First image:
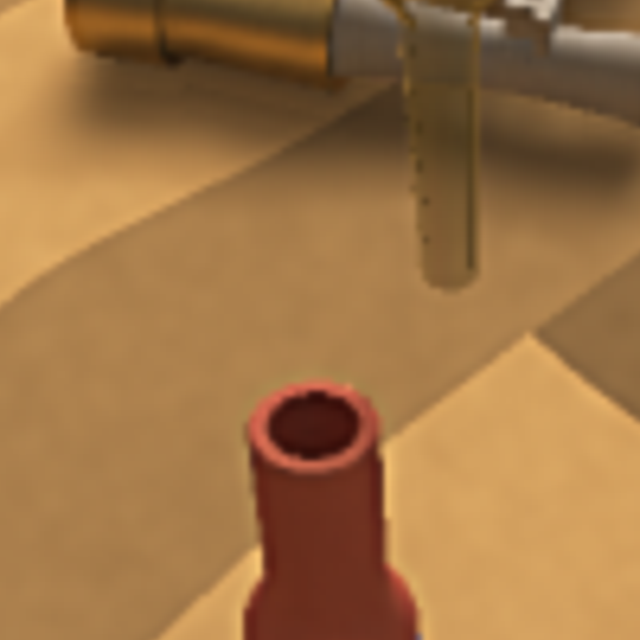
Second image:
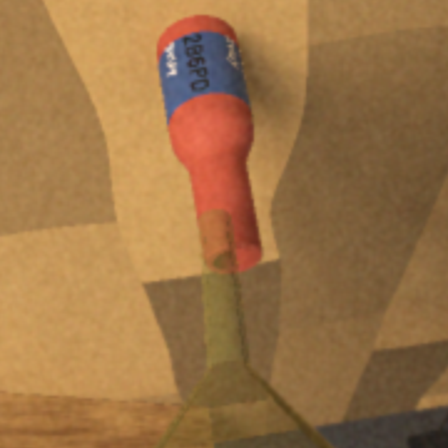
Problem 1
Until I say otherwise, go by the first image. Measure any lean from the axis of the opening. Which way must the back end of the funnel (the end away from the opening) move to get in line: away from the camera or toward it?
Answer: Toward it

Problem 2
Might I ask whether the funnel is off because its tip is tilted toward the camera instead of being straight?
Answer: Yes

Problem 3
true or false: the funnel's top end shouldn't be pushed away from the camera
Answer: true

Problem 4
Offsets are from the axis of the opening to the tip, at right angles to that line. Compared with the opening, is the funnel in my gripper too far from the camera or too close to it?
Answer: It's too far from the camera.

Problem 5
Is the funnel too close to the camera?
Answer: No.

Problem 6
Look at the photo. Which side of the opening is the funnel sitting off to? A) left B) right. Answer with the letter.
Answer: B
